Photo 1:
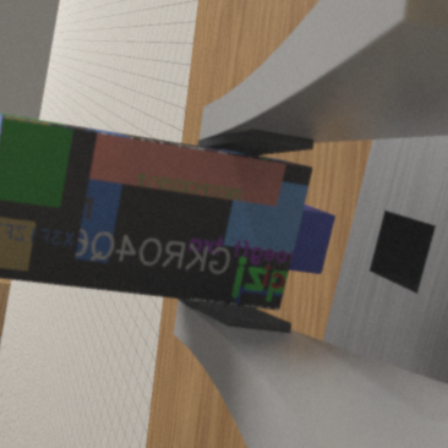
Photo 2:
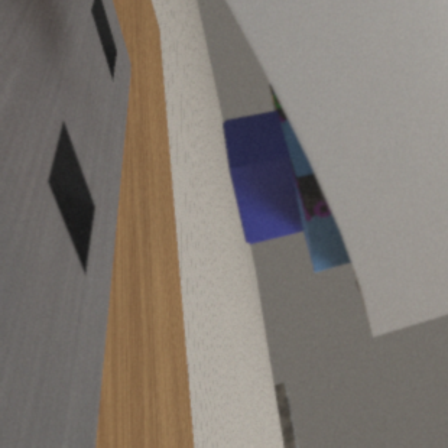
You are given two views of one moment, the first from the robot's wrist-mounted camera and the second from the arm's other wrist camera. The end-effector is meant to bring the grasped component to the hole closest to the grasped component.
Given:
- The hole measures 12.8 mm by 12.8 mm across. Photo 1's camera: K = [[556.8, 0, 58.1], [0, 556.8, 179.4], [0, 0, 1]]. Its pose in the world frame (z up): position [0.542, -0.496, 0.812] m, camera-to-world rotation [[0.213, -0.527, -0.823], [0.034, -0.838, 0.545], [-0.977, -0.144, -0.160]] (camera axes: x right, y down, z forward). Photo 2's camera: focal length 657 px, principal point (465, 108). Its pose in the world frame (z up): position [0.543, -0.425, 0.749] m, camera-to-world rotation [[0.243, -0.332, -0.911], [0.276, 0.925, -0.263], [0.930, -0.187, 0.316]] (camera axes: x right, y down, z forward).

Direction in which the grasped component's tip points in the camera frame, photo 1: [0.98, 0.14, 0.17]
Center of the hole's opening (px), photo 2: (74, 195)
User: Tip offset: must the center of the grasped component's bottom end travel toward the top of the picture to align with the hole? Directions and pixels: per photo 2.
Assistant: Yes
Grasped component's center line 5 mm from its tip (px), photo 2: (275, 172)
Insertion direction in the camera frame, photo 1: [0.98, 0.14, 0.16]
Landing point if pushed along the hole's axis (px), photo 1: (388, 247)
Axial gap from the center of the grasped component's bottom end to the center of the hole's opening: 17 mm
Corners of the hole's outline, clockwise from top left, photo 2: (63, 119), (95, 206), (85, 276), (47, 181)
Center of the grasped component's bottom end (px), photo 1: (311, 237)
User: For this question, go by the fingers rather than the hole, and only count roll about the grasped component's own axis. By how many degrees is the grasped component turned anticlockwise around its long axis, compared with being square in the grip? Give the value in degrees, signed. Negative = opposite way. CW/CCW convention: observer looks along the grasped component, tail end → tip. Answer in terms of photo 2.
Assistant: -10.3
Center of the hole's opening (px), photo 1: (400, 249)
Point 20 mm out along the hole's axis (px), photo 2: (258, 157)
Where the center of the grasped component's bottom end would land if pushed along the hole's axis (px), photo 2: (82, 214)
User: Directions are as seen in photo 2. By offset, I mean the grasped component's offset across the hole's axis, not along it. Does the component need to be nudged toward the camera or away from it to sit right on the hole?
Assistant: Toward it
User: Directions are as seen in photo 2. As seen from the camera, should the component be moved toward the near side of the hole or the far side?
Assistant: near
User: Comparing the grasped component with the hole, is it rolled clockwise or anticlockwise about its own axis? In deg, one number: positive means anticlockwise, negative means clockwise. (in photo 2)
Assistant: 0.0
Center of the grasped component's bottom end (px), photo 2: (233, 181)
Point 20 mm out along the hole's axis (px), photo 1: (304, 236)
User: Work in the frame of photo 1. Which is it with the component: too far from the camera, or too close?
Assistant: Too far from the camera, 3 mm.
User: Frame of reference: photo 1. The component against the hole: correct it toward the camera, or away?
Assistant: toward the camera
